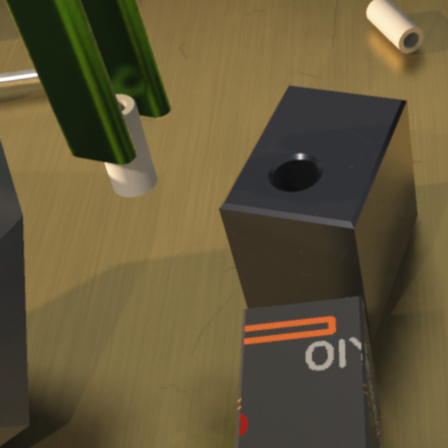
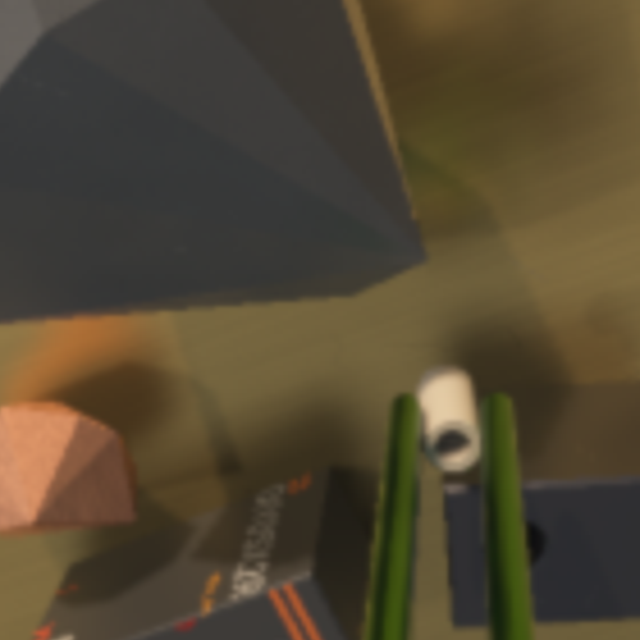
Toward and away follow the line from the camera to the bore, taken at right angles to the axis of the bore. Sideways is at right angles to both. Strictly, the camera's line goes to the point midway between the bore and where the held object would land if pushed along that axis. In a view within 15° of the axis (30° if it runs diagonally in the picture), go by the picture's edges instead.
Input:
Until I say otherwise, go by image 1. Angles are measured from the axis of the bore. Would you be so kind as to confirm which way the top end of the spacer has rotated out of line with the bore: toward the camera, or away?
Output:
Away

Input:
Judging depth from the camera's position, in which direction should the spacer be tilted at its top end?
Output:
Toward the camera's position

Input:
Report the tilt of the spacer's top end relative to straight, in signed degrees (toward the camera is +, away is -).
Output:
-2.9°

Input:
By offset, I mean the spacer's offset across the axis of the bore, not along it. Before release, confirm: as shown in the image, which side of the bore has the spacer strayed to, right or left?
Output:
Left
